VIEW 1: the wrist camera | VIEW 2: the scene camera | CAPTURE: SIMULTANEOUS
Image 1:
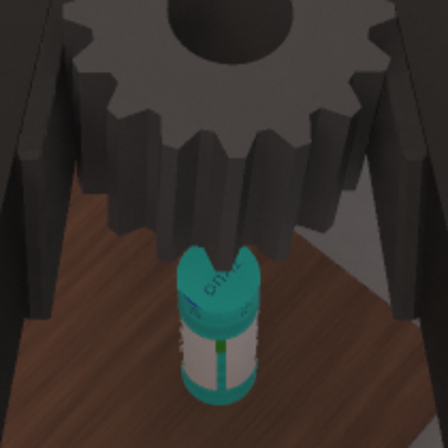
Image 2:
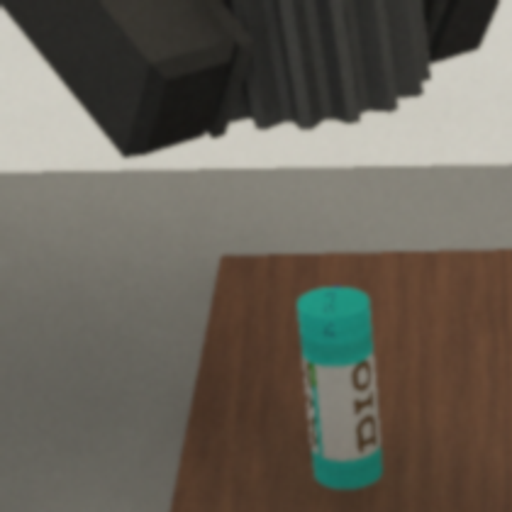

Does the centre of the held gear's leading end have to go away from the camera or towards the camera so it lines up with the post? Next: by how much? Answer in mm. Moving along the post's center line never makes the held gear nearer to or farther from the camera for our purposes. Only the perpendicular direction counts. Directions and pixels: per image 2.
away, 0.1 mm
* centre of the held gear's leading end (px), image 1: [217, 135]
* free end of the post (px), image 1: [218, 274]
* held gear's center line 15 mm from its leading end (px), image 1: [227, 37]
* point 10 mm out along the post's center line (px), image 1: [218, 223]
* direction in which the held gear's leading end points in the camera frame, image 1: [-0.05, 0.54, 0.84]
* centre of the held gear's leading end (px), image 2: [314, 86]
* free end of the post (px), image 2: [333, 302]
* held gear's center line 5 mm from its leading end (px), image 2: [307, 39]
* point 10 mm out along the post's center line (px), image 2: [326, 218]
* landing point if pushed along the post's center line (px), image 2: [333, 302]
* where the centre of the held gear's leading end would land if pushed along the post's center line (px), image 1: [218, 273]
